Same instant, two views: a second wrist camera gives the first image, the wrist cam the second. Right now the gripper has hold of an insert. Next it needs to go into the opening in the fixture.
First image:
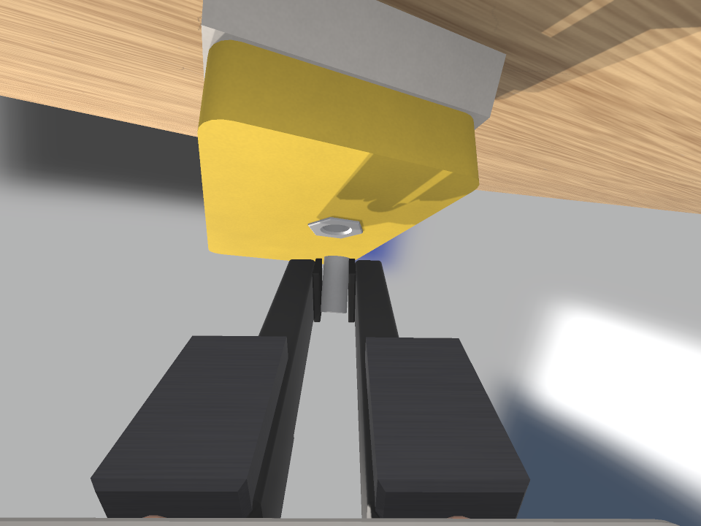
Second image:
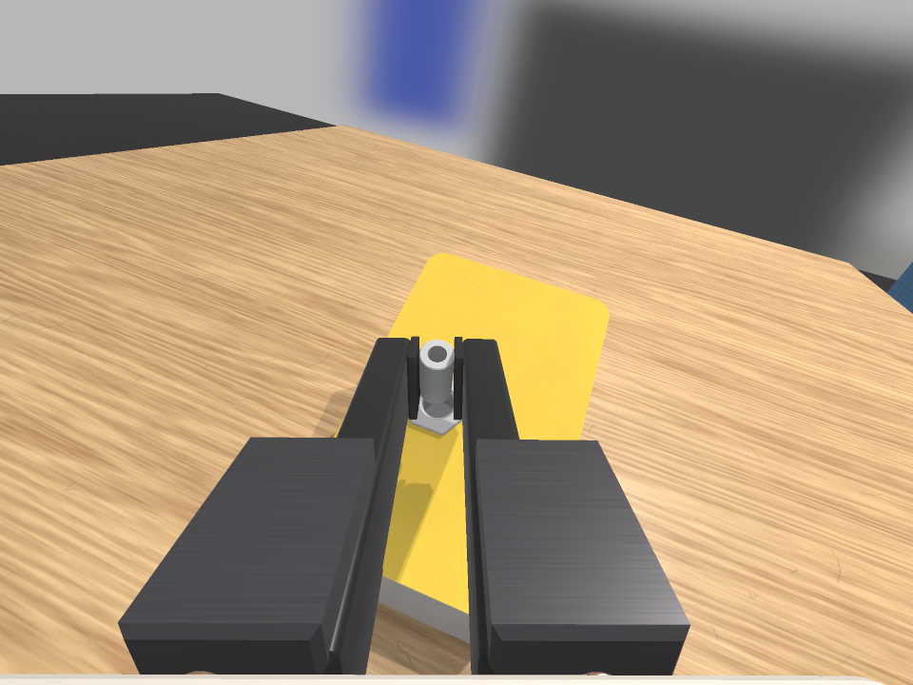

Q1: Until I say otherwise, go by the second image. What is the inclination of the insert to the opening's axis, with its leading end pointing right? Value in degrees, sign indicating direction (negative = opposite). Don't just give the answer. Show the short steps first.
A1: Leading end at (435, 389)
20 mm back along its center line: (437, 355)
If it were straight, that would be at (433, 360)
The difference has a component of 3.9 px right
At about 3.67 px/mm, that's 3.9 / 3.67 = 1.1 mm
Its tail end leans asin(1.1 / 20) = 3° that way, so its leading end points left
Answer: -3

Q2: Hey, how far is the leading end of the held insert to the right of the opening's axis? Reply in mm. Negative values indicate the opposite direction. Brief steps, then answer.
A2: Leading end at (435, 389), opening at (438, 401)
Gap along the axis ≈ 11.5 mm
Pushed straight in, it lands at (436, 403)
Its miss has a component of 1.8 px left
Scale that way ≈ 2.98 px/mm
Offset = 1.8 / 2.98 = 0.6 mm
Answer: -0.6

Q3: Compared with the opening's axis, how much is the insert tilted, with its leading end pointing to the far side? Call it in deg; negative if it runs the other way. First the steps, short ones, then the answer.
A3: Leading end at (435, 389)
20 mm back along its center line: (437, 355)
If it were straight, that would be at (433, 360)
The difference has a component of 5.2 px to the far side
At about 3.26 px/mm, that's 5.2 / 3.26 = 1.6 mm
Its tail end leans asin(1.6 / 20) = 5° that way, so its leading end points to the near side
Answer: -5
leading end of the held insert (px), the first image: (337, 258)
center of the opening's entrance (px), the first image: (336, 230)
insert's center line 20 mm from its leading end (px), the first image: (333, 310)
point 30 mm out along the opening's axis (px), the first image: (334, 306)
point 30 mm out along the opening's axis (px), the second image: (435, 361)
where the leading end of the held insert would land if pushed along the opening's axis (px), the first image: (337, 229)
